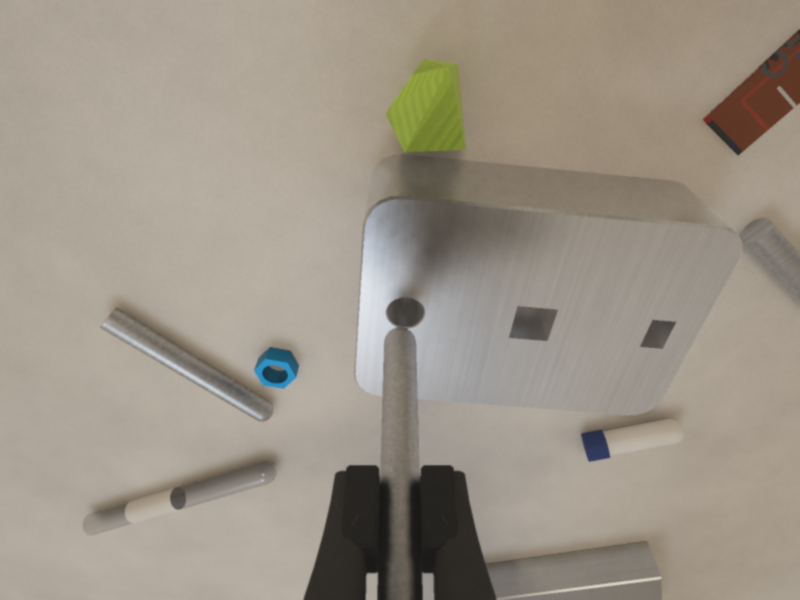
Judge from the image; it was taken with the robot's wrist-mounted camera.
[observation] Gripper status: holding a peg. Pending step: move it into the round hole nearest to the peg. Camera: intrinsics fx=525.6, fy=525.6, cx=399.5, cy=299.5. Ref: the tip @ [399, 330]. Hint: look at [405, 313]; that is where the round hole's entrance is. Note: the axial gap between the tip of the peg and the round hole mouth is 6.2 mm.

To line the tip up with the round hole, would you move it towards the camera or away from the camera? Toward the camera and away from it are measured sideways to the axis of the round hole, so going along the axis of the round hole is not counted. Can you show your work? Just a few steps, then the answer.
Tip at [399, 330], round hole at [405, 313]
Gap along the axis ≈ 6.2 mm
Pushed straight in, it lands at [400, 316]
Its miss has a component of 3.2 px away from the camera
Scale that way ≈ 2.98 px/mm
Offset = 3.2 / 2.98 = 1.1 mm
=> Towards
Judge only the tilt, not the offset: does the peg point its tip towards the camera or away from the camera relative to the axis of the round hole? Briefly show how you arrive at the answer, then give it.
Tip at [399, 330]
50 mm back along its center line: [399, 529]
If it were straight, that would be at [396, 503]
The difference has a component of 30.7 px away from the camera
At about 3.07 px/mm, that's 30.7 / 3.07 = 10.0 mm
Its back end leans asin(10.0 / 50) = 12° that way, so its tip points towards the camera
=> Towards
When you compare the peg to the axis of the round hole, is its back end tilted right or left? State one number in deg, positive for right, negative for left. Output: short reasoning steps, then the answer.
Tip at [399, 330]
50 mm back along its center line: [399, 529]
If it were straight, that would be at [396, 503]
The difference has a component of 3.7 px right
At about 5.32 px/mm, that's 3.7 / 5.32 = 0.7 mm
Its back end leans asin(0.7 / 50) = 1° that way, so its tip points left
=> 1
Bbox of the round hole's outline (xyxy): [386, 298, 423, 327]
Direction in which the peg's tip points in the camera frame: [0.00, -0.73, 0.68]
